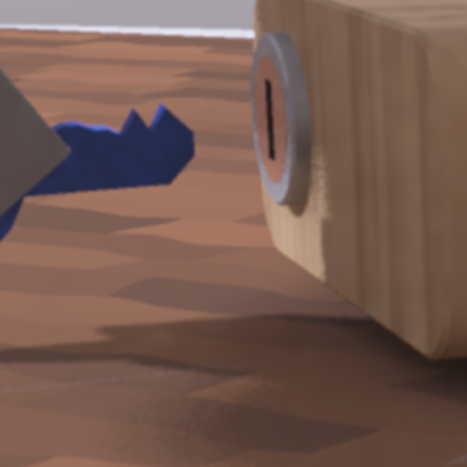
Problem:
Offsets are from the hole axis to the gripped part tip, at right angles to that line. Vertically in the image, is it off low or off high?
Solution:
Low

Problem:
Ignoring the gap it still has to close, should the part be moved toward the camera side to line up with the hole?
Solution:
No

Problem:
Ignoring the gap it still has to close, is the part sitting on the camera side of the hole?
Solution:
Yes
